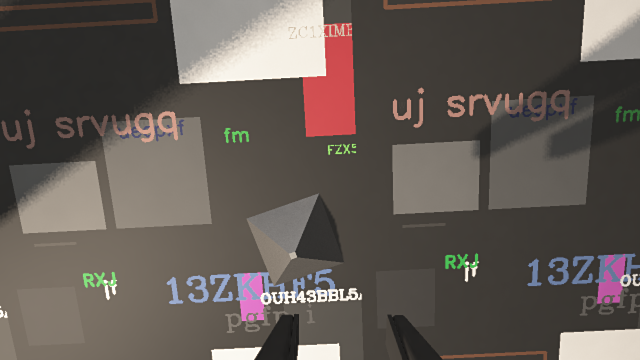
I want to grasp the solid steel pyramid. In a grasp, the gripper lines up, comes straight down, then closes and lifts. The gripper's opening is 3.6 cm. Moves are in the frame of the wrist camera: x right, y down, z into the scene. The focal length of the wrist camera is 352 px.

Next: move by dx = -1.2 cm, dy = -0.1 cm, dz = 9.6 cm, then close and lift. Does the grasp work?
No.

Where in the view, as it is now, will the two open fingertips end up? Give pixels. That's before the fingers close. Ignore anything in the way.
(290, 268) and (342, 268)

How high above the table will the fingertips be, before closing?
1.5 cm

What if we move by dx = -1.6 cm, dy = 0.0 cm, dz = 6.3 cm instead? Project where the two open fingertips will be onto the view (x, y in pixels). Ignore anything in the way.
(278, 283) and (339, 283)

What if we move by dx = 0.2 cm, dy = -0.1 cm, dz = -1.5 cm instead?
(300, 343) and (398, 344)
